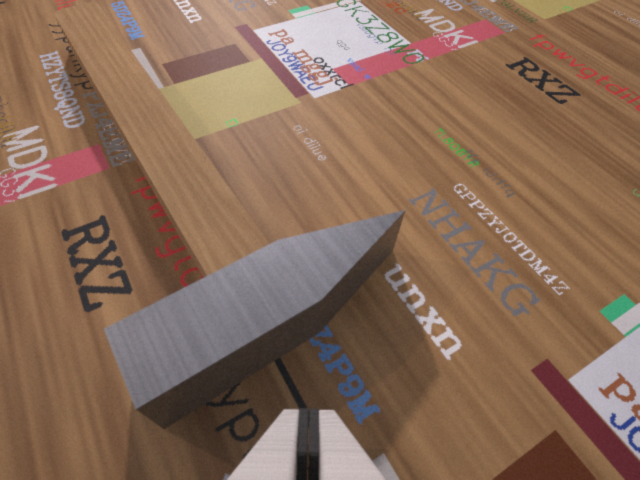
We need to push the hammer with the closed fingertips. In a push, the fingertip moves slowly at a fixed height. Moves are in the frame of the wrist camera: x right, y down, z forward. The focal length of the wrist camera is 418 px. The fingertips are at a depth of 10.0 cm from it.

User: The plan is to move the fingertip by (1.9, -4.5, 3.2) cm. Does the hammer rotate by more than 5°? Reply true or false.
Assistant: true
